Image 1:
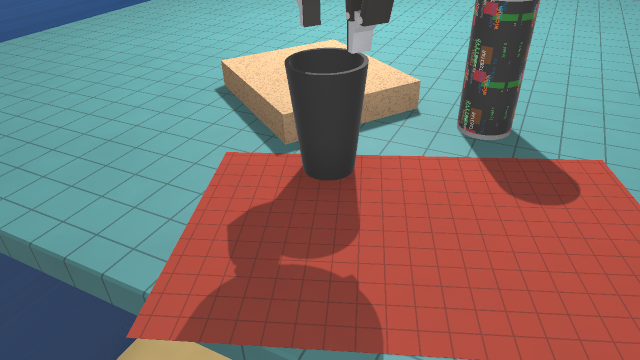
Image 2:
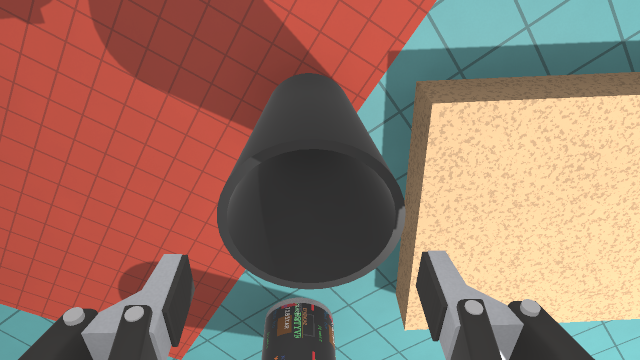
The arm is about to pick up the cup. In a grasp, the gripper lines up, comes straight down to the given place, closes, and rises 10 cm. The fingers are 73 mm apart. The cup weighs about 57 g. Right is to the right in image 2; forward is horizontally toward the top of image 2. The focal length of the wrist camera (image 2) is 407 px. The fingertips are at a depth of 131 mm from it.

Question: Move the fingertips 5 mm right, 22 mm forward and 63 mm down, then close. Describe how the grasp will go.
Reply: It's held firmly, and lifts cleanly.

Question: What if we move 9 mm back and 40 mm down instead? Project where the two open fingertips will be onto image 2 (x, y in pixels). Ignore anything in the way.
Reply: (217, 217) and (393, 215)

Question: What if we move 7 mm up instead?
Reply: (186, 287) and (423, 284)

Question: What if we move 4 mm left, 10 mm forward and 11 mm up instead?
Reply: (161, 275) and (417, 272)

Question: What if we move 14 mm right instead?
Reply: (234, 270) and (459, 267)
